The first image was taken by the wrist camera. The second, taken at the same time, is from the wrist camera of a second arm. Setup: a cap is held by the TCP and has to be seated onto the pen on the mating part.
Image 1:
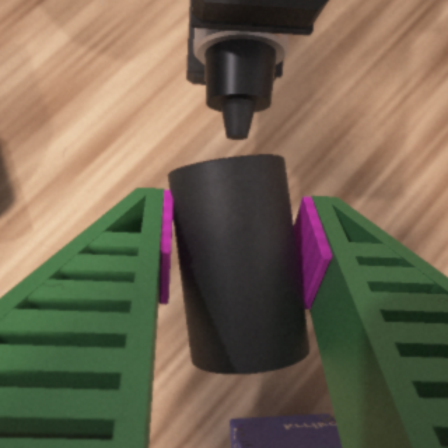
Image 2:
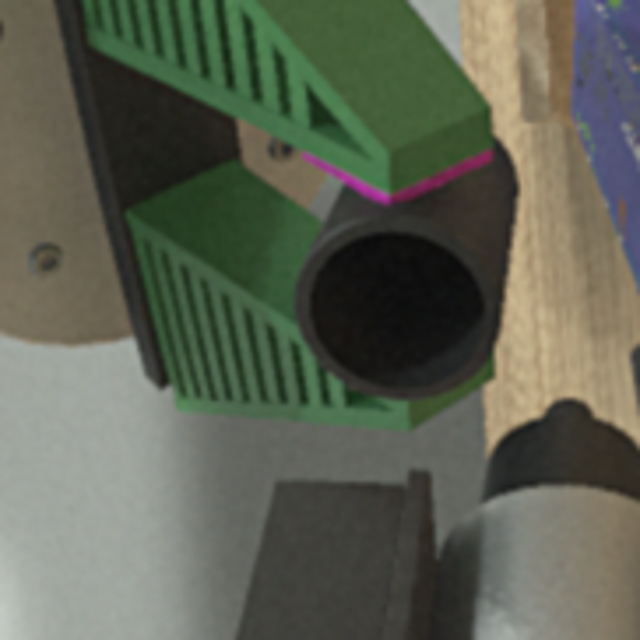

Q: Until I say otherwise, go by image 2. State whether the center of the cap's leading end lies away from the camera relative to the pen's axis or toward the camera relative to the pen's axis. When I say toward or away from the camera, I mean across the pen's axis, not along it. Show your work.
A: Image 2: leading end at (396, 313), pen at (568, 416)
Image 1: leading end at (225, 166), pen at (236, 137)
Let g be the gap along the axis, d the offset away from image 2's camera, and s the offset to the right in image 2
s ≈ -16.2 mm
In image 2 it looks 9.0 mm out along the axis: 0.68 g - 0.73 d - 0.09 s = 9.0
In image 1 it looks 4.7 mm out along the axis: 0.97 g + 0.01 d + 0.23 s = 4.7
Solving: g = 8.7 mm, d = -2.2 mm
=> Toward
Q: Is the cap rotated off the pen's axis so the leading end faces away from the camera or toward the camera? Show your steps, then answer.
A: Leading end at (396, 313)
30 mm back along its center line: (434, 191)
If it were straight, that would be at (432, 150)
The difference has a component of 38.2 px away from the camera
At about 7.53 px/mm, that's 38.2 / 7.53 = 5.1 mm
Its tail end leans asin(5.1 / 30) = 10° that way, so its leading end points toward the camera
=> Toward
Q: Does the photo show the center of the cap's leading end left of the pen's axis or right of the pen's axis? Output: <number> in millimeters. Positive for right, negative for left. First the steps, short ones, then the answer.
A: Leading end at (396, 313), pen at (568, 416)
Gap along the axis ≈ 8.7 mm
Pushed straight on, it lands at (383, 375)
Its miss has a component of 189.0 px left
Scale that way ≈ 11.64 px/mm
Offset = 189.0 / 11.64 = 16.2 mm
=> -16.2
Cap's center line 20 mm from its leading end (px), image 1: (240, 286)
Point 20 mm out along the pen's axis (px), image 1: (233, 234)
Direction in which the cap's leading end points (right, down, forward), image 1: [-0.13, -0.99, 0.02]
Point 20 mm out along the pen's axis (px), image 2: (572, 281)
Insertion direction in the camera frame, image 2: [-0.04, 0.72, -0.69]
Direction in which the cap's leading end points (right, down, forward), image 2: [-0.04, 0.59, -0.80]
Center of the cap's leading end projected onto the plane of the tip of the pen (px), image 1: (227, 114)
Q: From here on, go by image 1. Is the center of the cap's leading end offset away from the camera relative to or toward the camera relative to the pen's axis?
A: Toward
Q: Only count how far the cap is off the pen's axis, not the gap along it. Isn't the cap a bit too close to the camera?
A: Yes
